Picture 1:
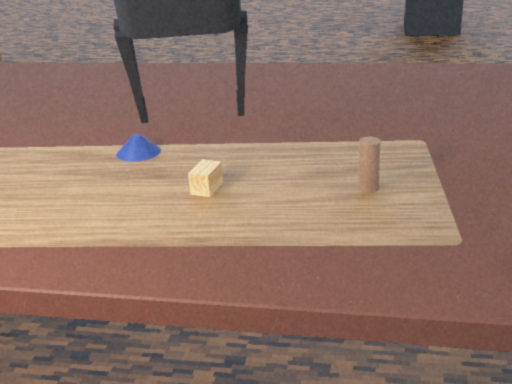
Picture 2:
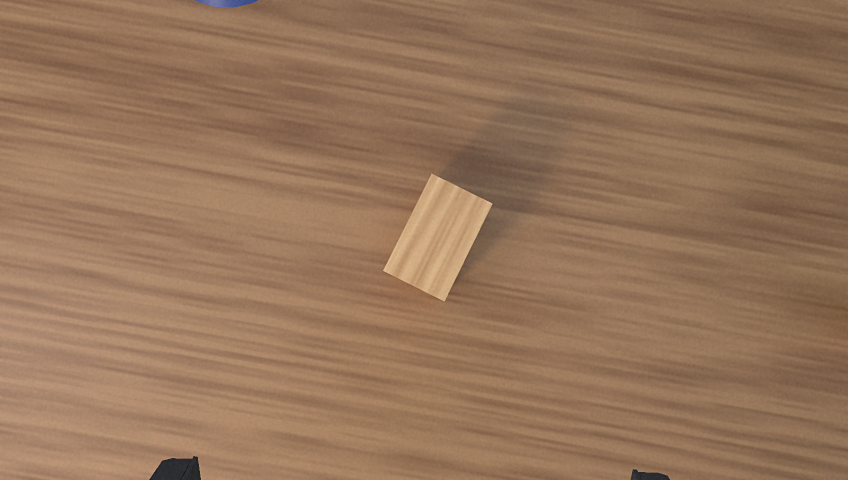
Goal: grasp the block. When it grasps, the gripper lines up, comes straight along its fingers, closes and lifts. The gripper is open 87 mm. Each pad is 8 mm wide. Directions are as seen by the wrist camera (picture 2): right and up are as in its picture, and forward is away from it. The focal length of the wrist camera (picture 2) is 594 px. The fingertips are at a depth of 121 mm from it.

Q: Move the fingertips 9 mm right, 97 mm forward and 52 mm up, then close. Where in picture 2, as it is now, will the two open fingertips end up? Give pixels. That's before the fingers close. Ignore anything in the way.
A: (324, 226) and (561, 233)

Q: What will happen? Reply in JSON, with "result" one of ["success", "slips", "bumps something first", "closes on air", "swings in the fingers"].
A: {"result": "success"}

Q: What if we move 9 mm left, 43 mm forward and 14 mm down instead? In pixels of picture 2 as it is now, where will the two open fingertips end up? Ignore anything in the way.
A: (224, 463) and (541, 473)

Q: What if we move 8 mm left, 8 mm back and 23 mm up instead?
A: (142, 368) and (602, 382)

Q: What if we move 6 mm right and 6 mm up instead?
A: (228, 439) and (656, 452)

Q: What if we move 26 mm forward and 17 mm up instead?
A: (239, 363) and (593, 373)
